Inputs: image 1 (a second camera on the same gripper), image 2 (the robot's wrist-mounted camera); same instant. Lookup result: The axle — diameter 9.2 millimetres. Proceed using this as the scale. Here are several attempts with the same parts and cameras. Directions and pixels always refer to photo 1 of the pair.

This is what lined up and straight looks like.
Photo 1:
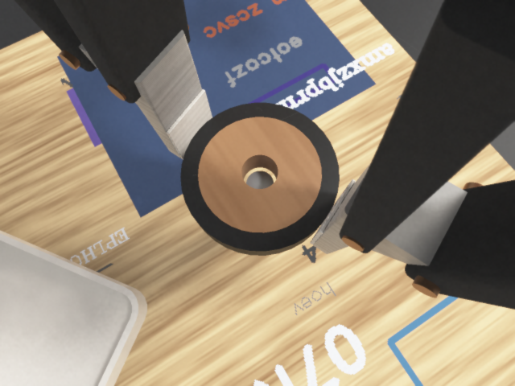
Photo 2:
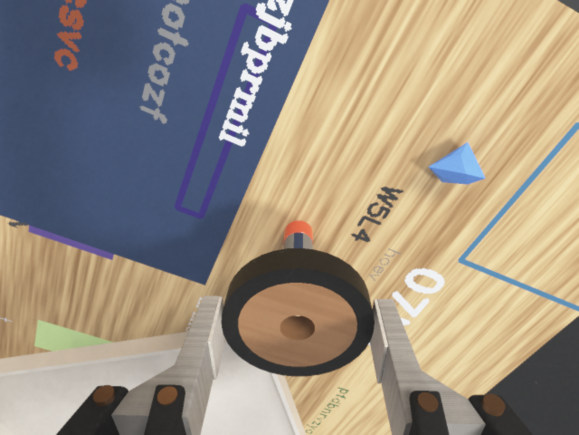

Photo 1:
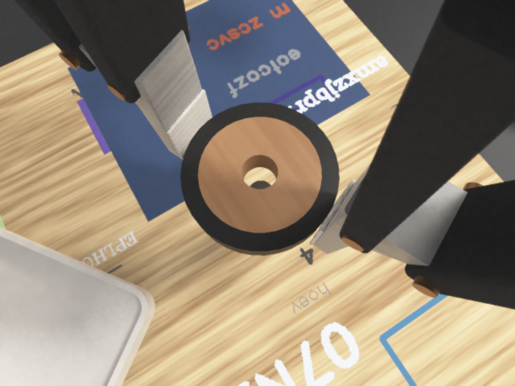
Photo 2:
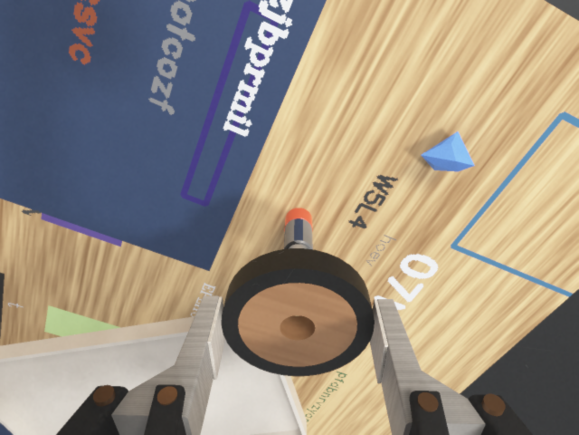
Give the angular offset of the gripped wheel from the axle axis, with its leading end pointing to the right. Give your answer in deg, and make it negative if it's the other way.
0
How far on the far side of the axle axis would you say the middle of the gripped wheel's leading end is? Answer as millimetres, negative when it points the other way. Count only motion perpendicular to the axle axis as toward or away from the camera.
-0.2
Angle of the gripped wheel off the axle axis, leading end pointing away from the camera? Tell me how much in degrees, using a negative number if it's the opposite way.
0
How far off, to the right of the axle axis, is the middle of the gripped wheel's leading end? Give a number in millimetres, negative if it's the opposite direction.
-0.3
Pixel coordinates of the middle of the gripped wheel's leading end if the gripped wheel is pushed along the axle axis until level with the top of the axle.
(260, 192)
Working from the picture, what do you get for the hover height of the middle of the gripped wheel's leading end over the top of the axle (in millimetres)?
10.7 mm
